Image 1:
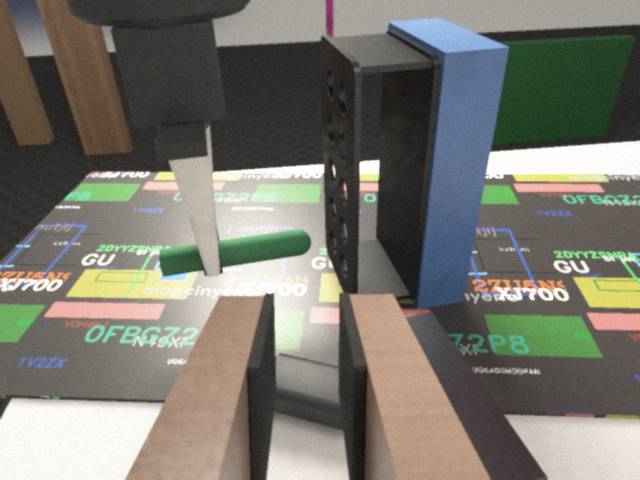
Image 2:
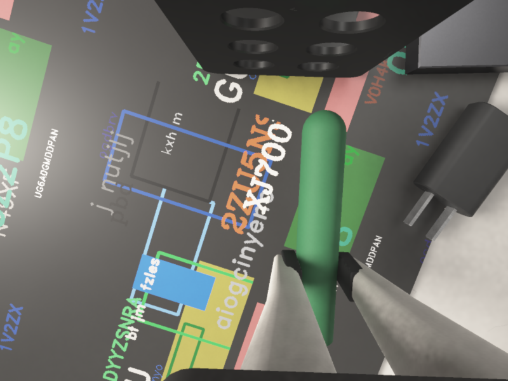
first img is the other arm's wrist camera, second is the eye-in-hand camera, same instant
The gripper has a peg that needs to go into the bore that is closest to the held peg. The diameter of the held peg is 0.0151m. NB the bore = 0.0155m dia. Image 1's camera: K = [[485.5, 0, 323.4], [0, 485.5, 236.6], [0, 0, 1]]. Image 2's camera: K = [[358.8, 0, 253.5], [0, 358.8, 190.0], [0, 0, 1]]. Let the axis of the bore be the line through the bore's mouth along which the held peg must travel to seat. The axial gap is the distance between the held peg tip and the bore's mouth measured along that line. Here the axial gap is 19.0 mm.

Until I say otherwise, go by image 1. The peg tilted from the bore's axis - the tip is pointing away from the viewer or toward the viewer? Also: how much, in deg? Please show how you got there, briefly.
If it were straight, the peg would be seen about 82° from end-on
It's seen about 82° from end-on
Its rear end leans 82 - 82 = 0°
=> 0°

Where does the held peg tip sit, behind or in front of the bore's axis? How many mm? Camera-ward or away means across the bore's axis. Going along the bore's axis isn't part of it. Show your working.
Image 1: tip at (310, 240), bore at (342, 230)
Image 2: tip at (325, 110), bore at (330, 49)
Let g be the gap along the axis, d the offset away from image 1's camera, and s the offset downward in image 1
s ≈ 2.8 mm
In image 1 it looks 19.0 mm out along the axis: 0.98 g + 0.21 d = 19.0
In image 2 it looks -0.7 mm across the axis (right is positive): -0.92 d + 0.4 s = -0.7
Solving: g = 19.0 mm, d = 2.0 mm
=> 2.0 mm behind

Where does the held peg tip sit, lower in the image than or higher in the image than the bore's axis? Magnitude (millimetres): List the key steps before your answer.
Tip at (310, 240), bore at (342, 230)
Gap along the axis ≈ 19.0 mm
Pushed straight in, it lands at (342, 235)
Its miss has a component of 4.9 px toward the bottom of the picture
Scale that way ≈ 1.74 px/mm
Offset = 4.9 / 1.74 = 2.8 mm
=> 2.8 mm lower
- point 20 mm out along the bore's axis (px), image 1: (308, 235)
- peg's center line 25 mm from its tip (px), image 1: (267, 247)
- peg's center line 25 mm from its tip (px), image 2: (321, 183)
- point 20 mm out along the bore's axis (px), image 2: (327, 112)
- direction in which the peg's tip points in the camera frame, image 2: [0.03, -0.99, -0.12]
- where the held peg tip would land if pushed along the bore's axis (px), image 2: (328, 52)
